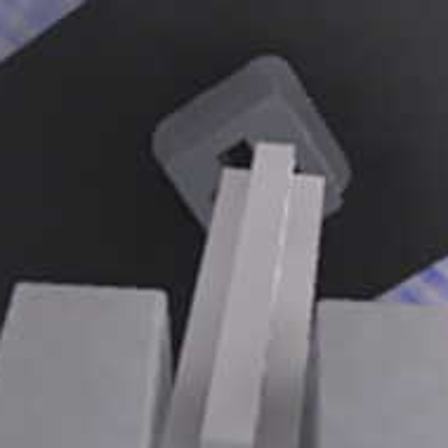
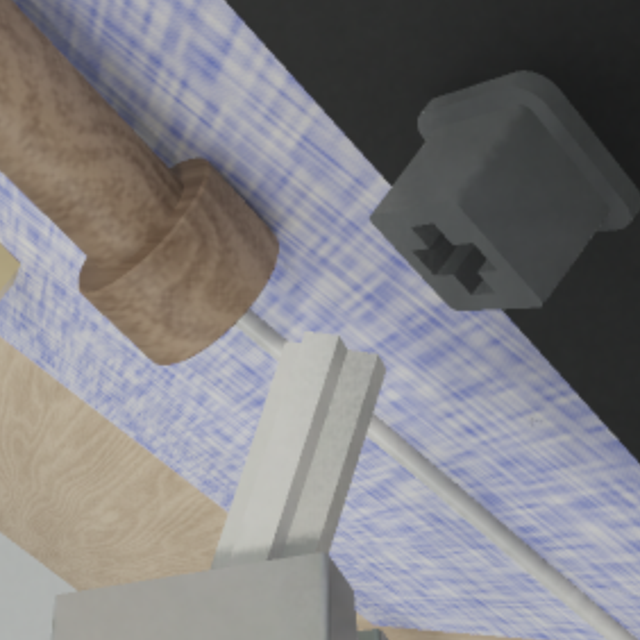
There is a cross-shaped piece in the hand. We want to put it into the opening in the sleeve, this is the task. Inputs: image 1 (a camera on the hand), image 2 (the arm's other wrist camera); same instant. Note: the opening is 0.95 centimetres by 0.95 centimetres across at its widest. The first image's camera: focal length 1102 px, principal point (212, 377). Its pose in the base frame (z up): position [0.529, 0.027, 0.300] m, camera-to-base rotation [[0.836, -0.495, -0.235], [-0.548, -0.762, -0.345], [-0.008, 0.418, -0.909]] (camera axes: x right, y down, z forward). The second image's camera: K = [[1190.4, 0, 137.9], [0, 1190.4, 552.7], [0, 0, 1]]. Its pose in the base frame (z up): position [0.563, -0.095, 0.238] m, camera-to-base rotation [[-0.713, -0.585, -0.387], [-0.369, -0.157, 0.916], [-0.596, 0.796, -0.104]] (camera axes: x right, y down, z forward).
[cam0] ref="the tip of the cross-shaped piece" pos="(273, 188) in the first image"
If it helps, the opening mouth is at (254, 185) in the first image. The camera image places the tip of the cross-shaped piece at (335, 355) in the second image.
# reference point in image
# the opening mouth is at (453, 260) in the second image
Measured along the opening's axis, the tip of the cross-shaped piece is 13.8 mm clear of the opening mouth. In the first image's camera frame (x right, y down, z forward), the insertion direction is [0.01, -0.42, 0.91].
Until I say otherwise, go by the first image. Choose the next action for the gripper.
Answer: Tilt the cross-shaped piece's back end 7 degrees right and 17 degrees up in the image, pivoting on its leading end. Roll it 36 degrees counterclockwise, as seen from its back end. Shift the cross-shaped piece 1 mm left and 3 mm down in the image. Then push it straight in.
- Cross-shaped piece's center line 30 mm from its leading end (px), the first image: (237, 411)
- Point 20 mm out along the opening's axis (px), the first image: (260, 244)
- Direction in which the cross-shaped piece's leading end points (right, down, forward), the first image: [0.13, -0.66, 0.74]
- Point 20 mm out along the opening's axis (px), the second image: (328, 428)
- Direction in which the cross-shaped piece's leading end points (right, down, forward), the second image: [0.32, -0.93, 0.16]
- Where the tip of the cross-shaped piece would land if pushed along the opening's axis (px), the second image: (420, 240)
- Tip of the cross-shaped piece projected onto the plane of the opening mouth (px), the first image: (267, 153)
